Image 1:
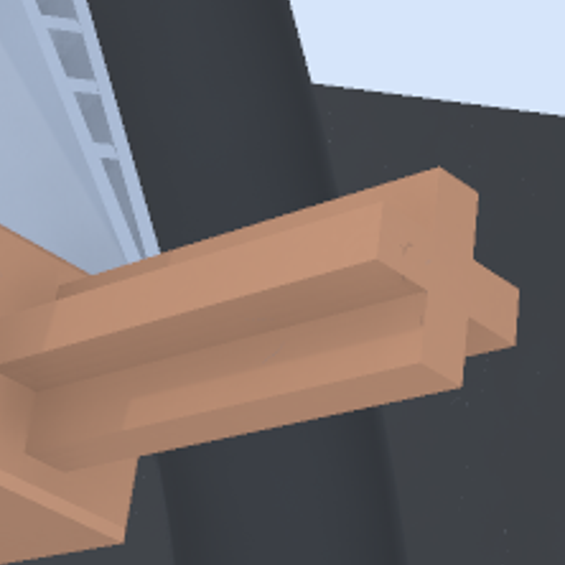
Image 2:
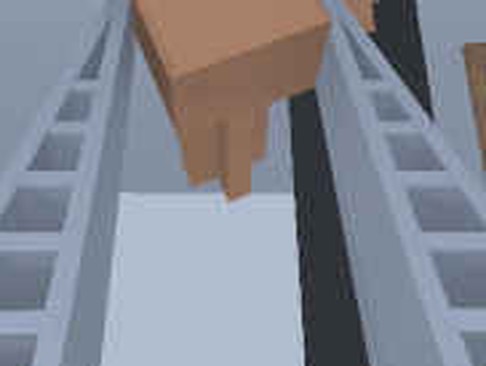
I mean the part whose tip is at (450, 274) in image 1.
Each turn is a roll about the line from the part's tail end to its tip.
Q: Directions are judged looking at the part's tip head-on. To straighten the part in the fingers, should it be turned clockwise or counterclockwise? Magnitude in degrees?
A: counterclockwise, 22 degrees
